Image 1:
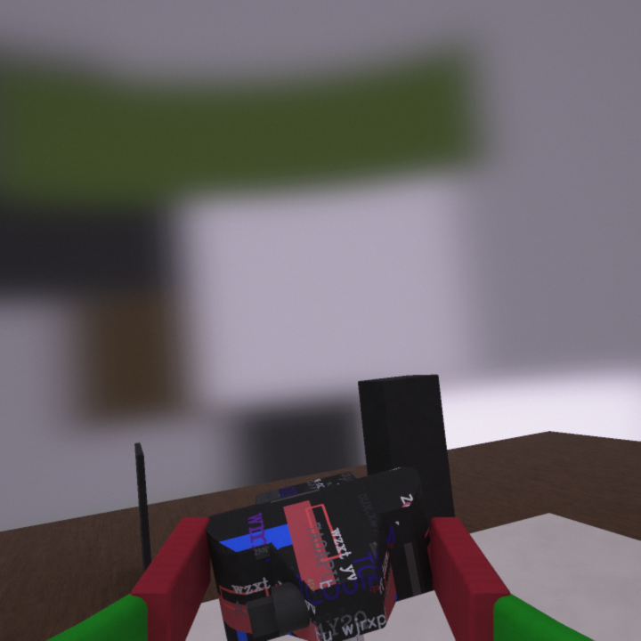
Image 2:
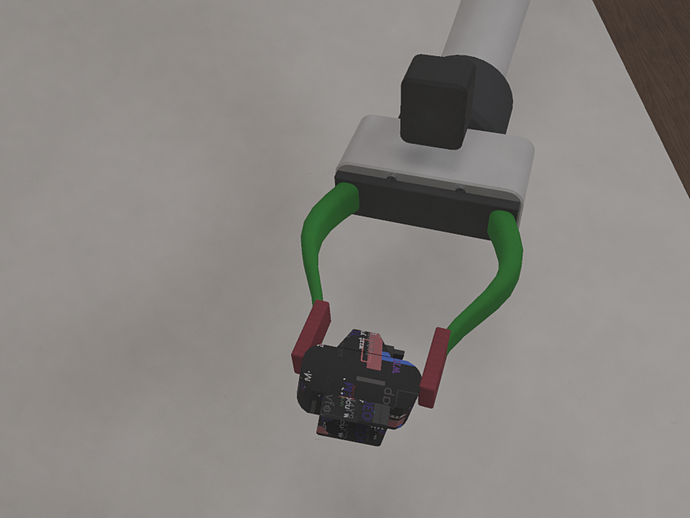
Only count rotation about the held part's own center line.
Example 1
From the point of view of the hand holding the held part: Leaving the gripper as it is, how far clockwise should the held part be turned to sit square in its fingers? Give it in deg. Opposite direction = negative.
+11
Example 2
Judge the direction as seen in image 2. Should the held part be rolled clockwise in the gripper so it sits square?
no
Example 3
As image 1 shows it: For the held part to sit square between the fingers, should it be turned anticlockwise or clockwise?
clockwise
